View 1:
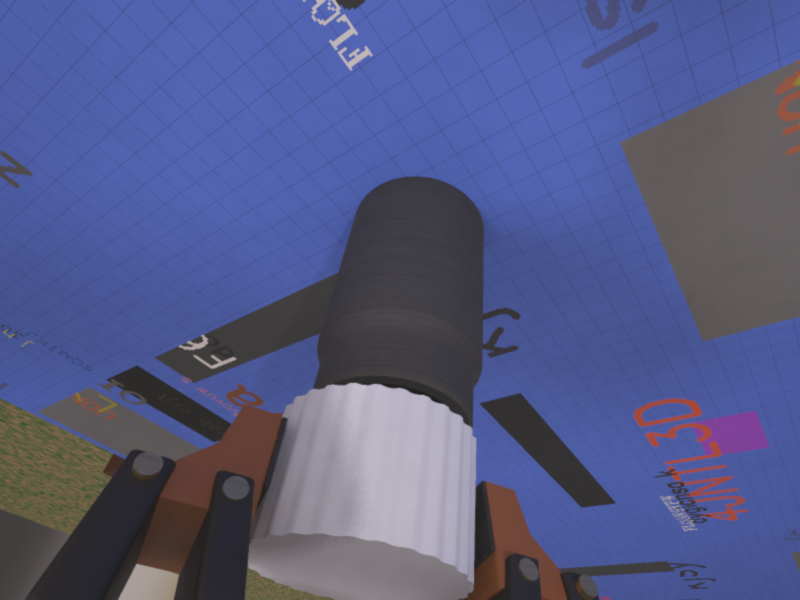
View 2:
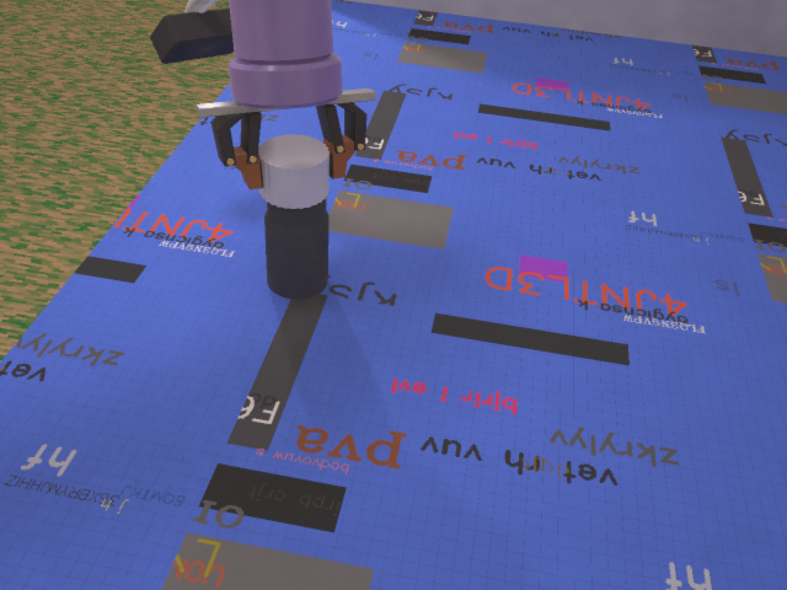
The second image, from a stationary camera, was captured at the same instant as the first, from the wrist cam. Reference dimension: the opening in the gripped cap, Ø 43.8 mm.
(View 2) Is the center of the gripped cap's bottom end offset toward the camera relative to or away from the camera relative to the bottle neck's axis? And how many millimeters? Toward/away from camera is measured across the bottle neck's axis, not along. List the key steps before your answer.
View 2: leading end at [294, 190], bottle neck at [296, 195]
View 1: leading end at [378, 438], bottle neck at [389, 421]
Let g be the gap along the axis, d the offset away from view 2's camera, and s the offset to the right in view 2
s ≈ -1.7 mm
In view 2 it looks 3.6 mm out along the axis: 0.85 g + 0.53 d = 3.6
In view 1 it looks 4.5 mm out along the axis: 0.87 g - 0.4 d + 0.27 s = 4.5
Solving: g = 5.1 mm, d = -1.4 mm
Answer: toward, 1.4 mm

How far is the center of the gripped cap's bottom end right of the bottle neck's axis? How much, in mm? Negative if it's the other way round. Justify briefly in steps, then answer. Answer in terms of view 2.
Leading end at [294, 190], bottle neck at [296, 195]
Gap along the axis ≈ 5.1 mm
Pushed straight on, it lands at [294, 196]
Its miss has a component of 2.4 px left
Scale that way ≈ 1.4 px/mm
Offset = 2.4 / 1.4 = 1.7 mm
Answer: -1.7

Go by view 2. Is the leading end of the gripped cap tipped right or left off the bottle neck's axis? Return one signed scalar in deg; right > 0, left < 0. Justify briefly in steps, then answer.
Leading end at [294, 190]
30 mm back along its center line: [293, 153]
If it were straight, that would be at [293, 153]
The difference has a component of 0.0 px right
At about 1.45 px/mm, that's 0.0 / 1.45 = 0.0 mm
Its rear end leans asin(0.0 / 30) = 0° that way
Answer: 0

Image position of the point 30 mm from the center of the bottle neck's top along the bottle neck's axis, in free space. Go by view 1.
[371, 543]

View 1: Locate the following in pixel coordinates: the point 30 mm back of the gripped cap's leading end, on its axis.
[357, 567]

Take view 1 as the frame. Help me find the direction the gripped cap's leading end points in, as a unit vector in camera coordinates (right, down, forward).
[0.11, -0.72, 0.68]

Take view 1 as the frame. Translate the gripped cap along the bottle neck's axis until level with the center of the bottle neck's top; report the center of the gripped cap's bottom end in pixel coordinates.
[381, 420]
